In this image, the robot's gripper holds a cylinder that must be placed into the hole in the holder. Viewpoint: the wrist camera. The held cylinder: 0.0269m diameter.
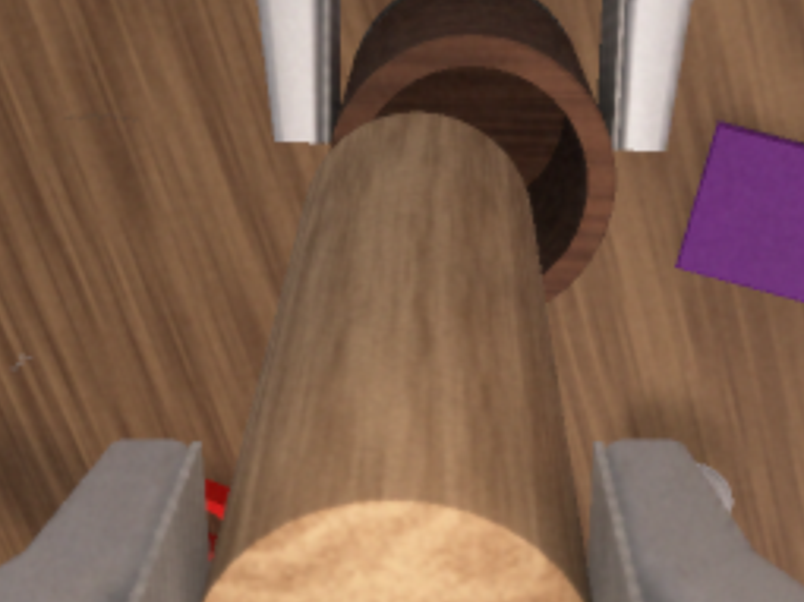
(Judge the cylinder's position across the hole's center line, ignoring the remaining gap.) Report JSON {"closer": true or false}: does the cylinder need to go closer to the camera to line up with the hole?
{"closer": true}

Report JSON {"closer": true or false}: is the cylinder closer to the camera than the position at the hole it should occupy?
{"closer": false}

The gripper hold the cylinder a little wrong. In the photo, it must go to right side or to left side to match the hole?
Right side

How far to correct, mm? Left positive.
-6.2 mm

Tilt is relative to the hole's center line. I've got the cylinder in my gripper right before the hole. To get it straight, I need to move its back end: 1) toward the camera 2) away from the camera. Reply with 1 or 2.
1

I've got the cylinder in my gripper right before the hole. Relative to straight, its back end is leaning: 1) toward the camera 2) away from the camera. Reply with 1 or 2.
2

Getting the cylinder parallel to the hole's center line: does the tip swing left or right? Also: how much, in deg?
0°

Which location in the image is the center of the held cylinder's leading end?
(417, 228)

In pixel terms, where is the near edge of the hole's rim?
(471, 66)

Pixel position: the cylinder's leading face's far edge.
(418, 336)

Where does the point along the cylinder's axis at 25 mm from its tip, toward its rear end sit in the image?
(413, 305)

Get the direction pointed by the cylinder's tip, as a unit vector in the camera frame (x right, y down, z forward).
[0.00, -0.51, 0.86]

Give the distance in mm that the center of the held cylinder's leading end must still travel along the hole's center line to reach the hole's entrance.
Hard to tell when looking along the axis: probably 0 to 7 mm. A look from the side would settle it.

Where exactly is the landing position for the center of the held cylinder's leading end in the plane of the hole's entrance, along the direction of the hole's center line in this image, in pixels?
(417, 224)

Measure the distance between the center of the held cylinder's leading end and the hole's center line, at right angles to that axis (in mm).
7.6 mm
